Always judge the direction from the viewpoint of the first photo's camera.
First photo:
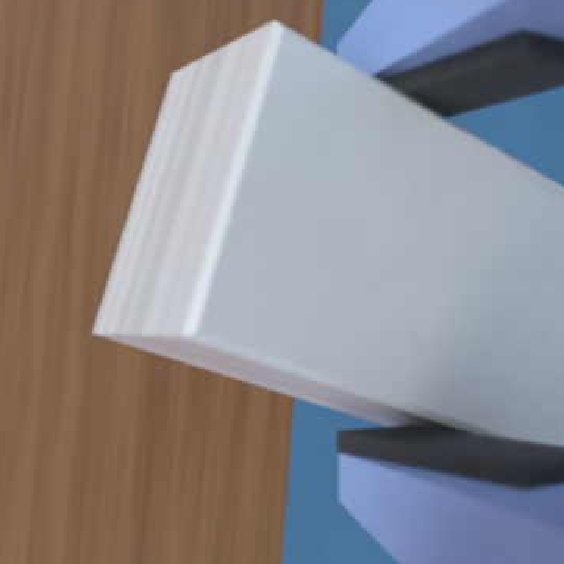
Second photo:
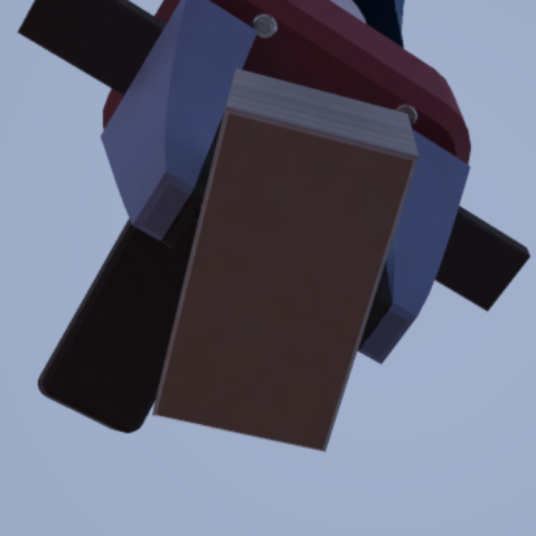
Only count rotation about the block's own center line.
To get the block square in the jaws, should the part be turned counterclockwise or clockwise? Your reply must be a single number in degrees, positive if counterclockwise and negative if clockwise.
18
